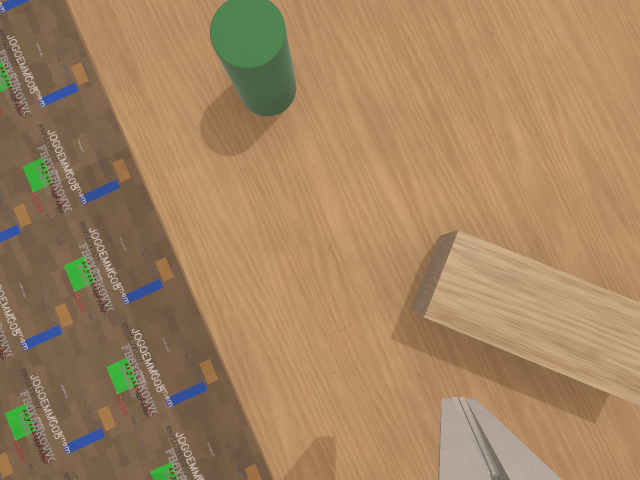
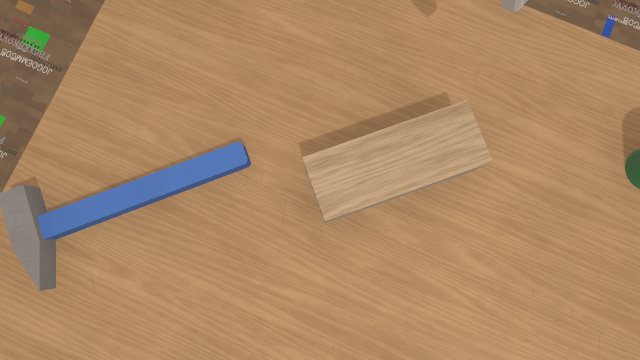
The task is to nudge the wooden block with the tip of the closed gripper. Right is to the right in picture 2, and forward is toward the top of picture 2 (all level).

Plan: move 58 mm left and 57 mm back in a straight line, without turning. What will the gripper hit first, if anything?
Nothing
